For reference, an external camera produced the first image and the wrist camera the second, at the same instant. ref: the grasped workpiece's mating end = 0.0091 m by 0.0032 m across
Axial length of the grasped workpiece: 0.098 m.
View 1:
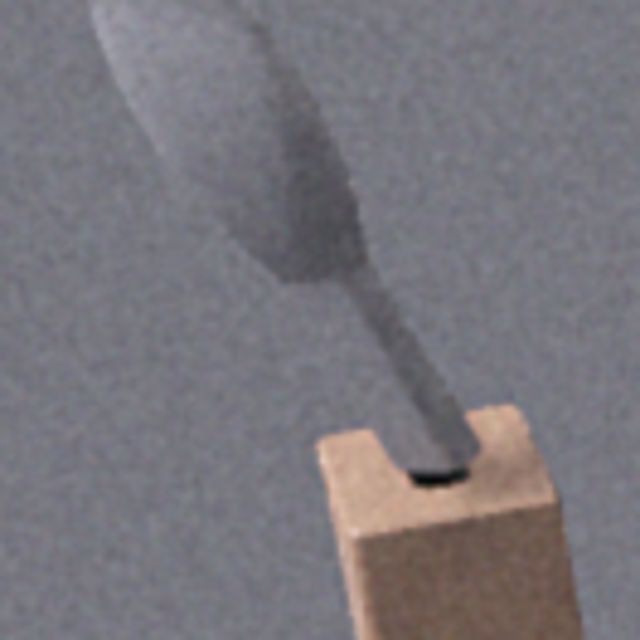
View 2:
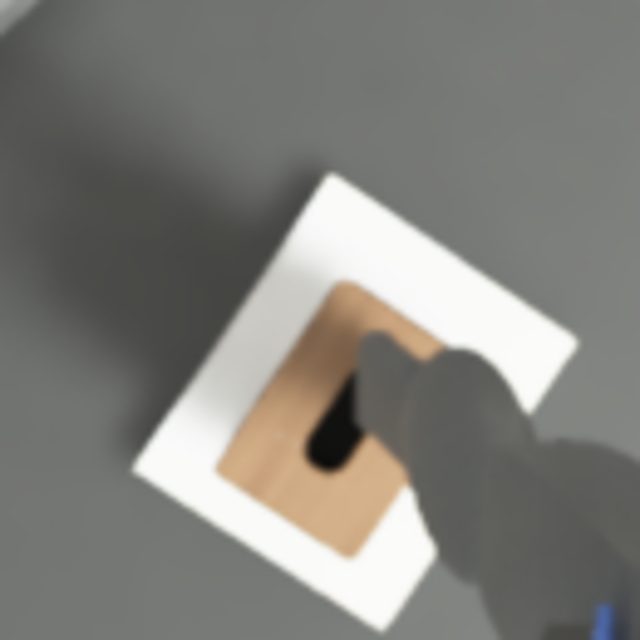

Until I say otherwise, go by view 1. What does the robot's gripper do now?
Swing the grasped workpiece's tail end 20° to the right, pivoting on its tip. Twist it 33° clockwise, as seen from its tail end. Move the grasped workpiece 0.0044 m away from the viewer. Then slide it straight in.
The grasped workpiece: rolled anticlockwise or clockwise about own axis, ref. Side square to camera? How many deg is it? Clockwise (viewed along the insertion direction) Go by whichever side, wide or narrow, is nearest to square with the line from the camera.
30° anticlockwise
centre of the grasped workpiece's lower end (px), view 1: (439, 458)
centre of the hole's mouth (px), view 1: (435, 464)
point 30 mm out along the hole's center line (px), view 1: (355, 49)
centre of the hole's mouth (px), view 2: (347, 421)
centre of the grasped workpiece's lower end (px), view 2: (374, 379)
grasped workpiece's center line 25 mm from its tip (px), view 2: (458, 456)
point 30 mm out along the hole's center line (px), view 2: (335, 442)
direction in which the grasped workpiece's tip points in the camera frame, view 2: [-0.37, -0.29, 0.88]
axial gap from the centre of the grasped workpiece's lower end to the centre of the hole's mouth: 0.0020 m
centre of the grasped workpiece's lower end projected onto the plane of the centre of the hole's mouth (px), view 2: (374, 378)
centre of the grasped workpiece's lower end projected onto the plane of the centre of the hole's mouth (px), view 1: (444, 484)
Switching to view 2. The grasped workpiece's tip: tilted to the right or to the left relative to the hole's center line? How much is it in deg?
16° left
